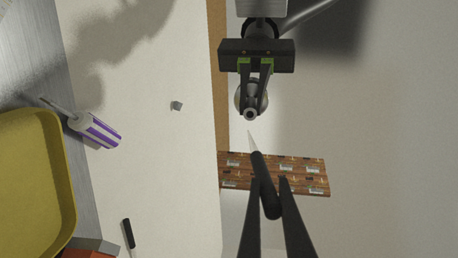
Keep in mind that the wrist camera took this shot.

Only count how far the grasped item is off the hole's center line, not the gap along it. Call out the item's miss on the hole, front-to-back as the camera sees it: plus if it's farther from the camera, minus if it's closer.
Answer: +7.3 mm
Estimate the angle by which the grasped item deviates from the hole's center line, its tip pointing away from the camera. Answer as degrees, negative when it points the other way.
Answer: 1
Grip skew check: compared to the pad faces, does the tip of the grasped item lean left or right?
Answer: left
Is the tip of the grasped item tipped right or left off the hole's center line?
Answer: left
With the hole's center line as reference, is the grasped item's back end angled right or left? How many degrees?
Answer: right, 8 degrees
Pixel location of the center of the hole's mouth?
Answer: (249, 114)
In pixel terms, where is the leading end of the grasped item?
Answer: (247, 130)
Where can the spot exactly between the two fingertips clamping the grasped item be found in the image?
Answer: (268, 186)
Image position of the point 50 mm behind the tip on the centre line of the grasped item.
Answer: (255, 154)
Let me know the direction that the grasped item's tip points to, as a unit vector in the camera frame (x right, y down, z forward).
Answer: [-0.14, -0.25, 0.96]
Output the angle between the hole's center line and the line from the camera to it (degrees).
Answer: 16 degrees
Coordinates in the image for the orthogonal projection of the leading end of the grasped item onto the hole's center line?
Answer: (249, 122)
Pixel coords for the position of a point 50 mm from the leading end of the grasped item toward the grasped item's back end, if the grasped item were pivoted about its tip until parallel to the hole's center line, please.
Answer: (245, 154)
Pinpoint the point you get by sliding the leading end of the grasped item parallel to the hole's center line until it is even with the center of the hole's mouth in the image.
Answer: (248, 121)
